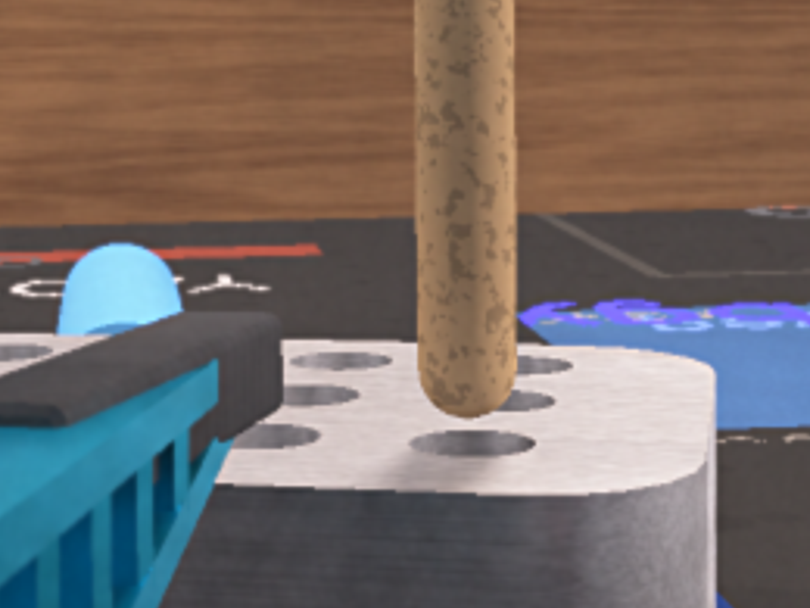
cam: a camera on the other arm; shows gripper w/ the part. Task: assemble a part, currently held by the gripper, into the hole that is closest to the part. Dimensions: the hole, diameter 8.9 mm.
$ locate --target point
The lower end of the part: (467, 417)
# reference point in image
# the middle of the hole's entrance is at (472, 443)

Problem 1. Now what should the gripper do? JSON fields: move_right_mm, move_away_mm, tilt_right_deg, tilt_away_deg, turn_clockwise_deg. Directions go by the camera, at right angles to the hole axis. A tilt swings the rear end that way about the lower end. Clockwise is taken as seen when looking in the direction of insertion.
{"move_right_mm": 0.3, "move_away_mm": 0.1, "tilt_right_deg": 0, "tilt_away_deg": -2, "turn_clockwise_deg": 0}
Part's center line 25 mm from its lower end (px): (464, 60)
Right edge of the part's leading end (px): (490, 417)
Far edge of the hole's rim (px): (472, 429)
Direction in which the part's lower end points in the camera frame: [0.01, 1.00, 0.06]
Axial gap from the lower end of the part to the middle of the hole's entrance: 2 mm
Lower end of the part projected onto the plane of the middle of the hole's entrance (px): (467, 443)
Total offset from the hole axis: 0 mm
